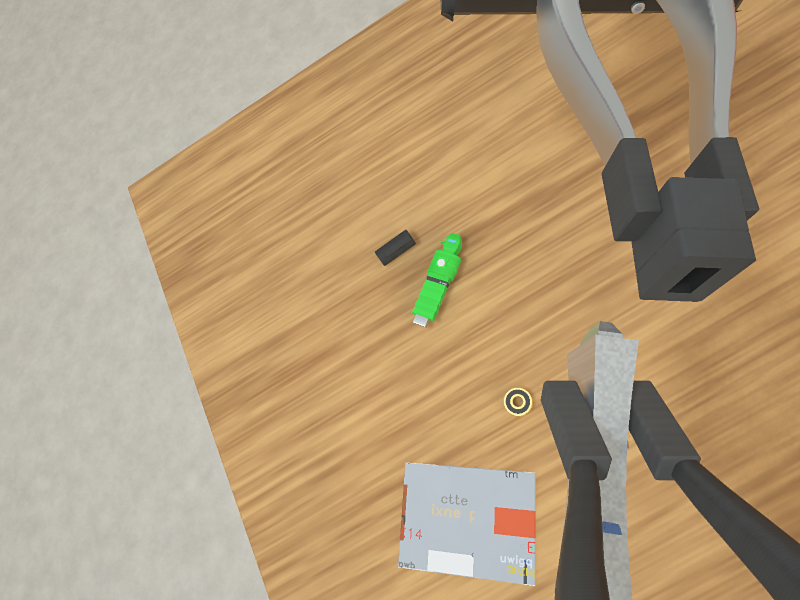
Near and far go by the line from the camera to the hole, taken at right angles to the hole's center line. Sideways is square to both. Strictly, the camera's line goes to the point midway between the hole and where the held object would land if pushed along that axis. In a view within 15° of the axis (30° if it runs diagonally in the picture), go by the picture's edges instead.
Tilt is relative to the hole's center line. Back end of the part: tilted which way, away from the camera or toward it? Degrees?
Away from the camera, 3°
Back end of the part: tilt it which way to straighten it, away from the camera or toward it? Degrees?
Toward the camera, 3°
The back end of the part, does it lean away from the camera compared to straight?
Yes
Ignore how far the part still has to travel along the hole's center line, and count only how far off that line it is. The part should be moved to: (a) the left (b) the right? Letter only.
b
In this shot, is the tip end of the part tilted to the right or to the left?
It's tilted to the right.
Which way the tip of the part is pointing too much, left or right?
It points too much to the right.
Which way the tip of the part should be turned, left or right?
It should be turned to the left.
